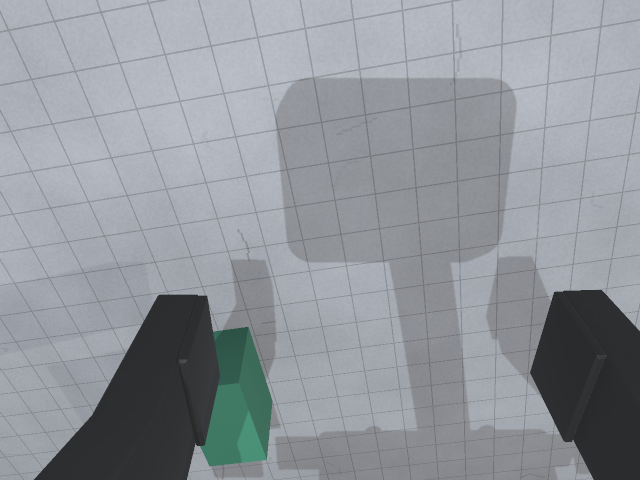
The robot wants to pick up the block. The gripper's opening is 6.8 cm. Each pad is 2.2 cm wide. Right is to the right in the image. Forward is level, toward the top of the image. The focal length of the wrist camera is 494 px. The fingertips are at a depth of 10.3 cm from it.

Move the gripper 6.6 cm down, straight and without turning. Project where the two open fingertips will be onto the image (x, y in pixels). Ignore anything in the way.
(250, 195) and (461, 193)

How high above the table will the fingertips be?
-1.4 cm

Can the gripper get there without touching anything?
No

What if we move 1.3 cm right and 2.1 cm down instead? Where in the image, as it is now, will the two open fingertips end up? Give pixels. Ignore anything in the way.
(282, 277) and (560, 274)

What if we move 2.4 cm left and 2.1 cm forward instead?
(73, 250) and (440, 246)

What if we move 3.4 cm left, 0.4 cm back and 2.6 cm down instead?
(100, 281) and (364, 278)

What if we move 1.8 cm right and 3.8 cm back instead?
(304, 450) and (578, 447)
